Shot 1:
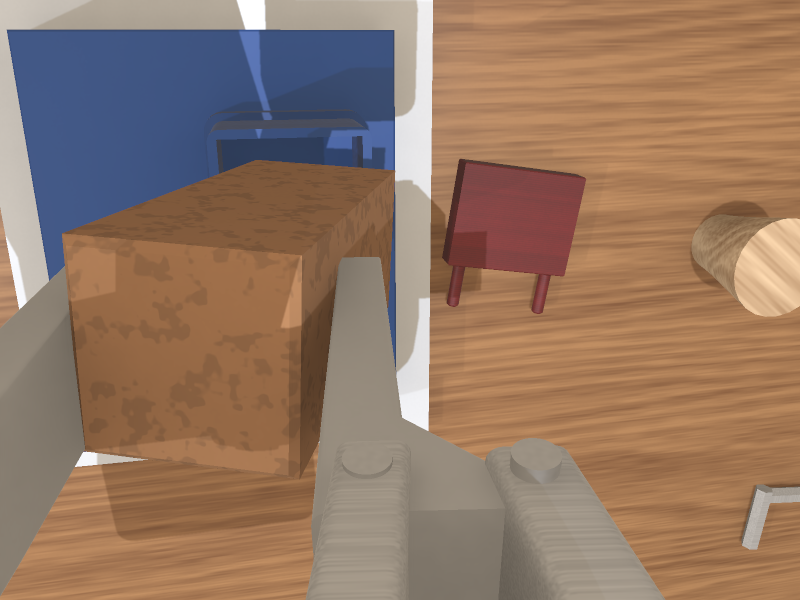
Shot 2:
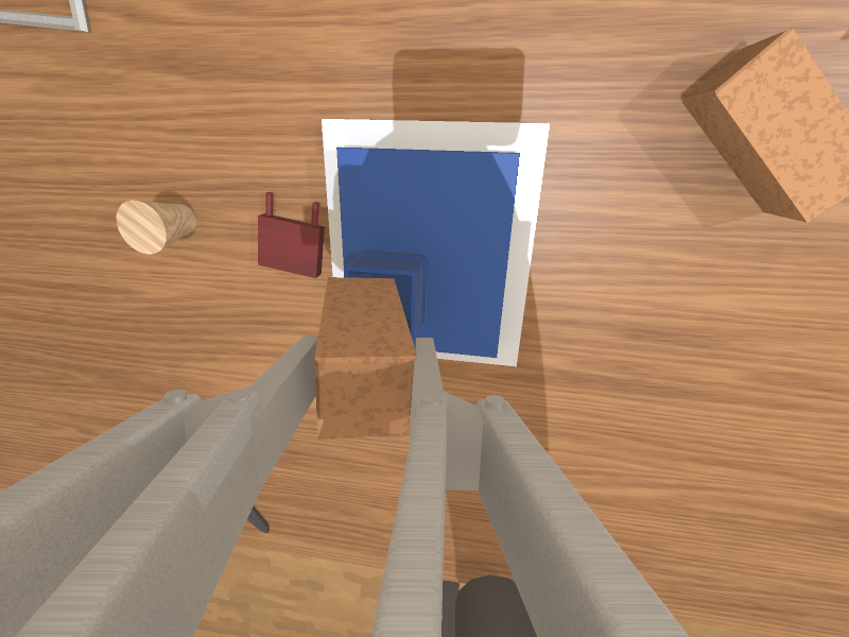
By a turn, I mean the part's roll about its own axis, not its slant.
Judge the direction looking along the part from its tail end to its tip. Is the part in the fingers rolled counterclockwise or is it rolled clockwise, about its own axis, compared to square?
clockwise
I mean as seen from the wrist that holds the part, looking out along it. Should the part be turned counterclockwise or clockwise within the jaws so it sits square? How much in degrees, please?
counterclockwise, 4 degrees
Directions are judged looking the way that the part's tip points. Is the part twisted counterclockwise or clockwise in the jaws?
clockwise
